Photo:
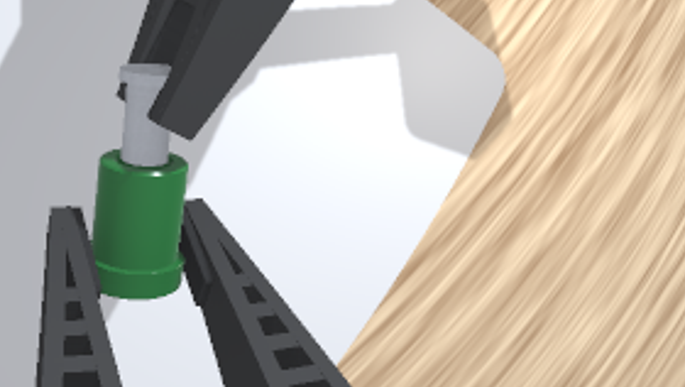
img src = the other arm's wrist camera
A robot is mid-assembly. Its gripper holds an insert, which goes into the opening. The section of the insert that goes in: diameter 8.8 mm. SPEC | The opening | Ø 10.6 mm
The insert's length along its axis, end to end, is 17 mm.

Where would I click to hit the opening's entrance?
(144, 159)
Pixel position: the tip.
(144, 159)
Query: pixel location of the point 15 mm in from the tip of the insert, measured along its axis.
(151, 79)
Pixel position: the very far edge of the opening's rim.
(144, 152)
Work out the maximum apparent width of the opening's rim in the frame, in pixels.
56 px
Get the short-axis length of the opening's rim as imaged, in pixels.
16 px
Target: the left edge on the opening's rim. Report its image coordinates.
(115, 157)
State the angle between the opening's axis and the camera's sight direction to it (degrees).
73°
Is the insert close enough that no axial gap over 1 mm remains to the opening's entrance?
Yes
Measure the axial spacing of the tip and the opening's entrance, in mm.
0 mm
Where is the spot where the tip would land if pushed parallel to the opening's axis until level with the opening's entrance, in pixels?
(144, 159)
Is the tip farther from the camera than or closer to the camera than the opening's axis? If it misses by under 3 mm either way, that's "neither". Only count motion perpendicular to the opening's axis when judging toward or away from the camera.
neither
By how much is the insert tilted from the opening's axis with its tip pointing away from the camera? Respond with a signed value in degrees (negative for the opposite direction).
0
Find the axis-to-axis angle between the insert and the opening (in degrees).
0°
